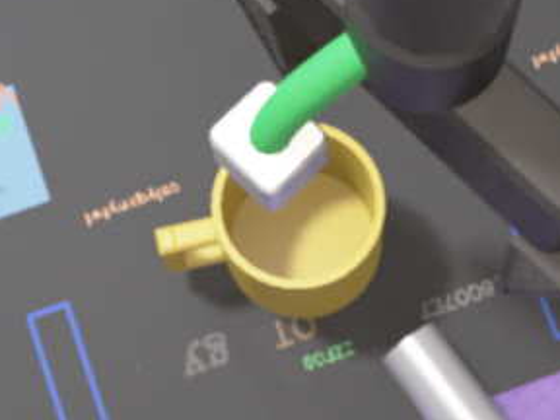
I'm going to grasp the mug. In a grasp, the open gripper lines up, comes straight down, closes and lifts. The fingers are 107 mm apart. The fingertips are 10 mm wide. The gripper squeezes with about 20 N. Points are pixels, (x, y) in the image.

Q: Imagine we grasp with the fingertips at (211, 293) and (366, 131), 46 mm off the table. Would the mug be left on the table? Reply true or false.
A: false
